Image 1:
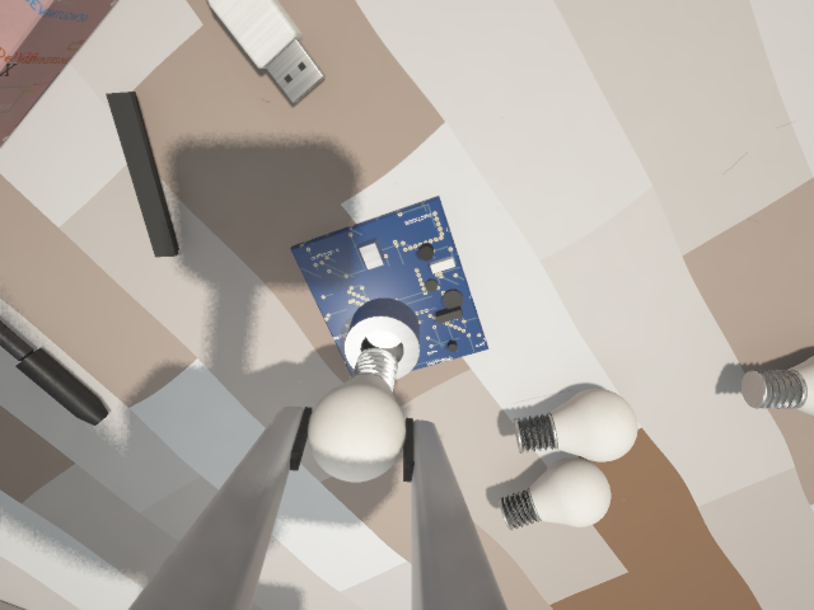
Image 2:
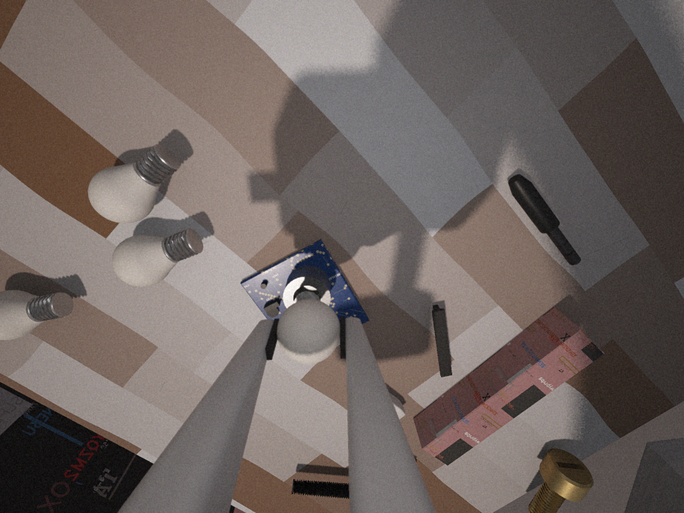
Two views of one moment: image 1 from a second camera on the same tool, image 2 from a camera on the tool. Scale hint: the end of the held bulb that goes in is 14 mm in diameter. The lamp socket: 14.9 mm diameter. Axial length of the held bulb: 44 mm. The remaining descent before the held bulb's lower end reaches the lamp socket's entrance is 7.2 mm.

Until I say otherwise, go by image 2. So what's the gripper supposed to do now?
Tilt the held bulb's rear end 4° to the left and 8° away from the viewer, pivoting on its leading end. Shift the held bulb 1.1 mm away from the viewer. Then push it straight in.
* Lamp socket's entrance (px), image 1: (382, 350)
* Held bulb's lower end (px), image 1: (378, 363)
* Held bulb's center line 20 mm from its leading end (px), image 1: (365, 405)
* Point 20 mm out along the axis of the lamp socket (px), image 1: (376, 383)
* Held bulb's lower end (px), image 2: (307, 303)
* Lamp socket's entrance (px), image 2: (306, 298)
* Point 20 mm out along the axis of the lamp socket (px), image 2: (304, 318)
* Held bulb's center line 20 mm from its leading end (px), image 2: (308, 320)
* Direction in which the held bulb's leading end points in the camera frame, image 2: [-0.13, -0.25, 0.96]
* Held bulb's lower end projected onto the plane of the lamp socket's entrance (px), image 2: (308, 296)
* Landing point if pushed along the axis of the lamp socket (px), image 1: (379, 352)

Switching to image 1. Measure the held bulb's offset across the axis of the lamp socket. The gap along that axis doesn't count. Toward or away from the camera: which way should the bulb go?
Toward the camera

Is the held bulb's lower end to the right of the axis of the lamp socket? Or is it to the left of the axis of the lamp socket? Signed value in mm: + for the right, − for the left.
-0.6
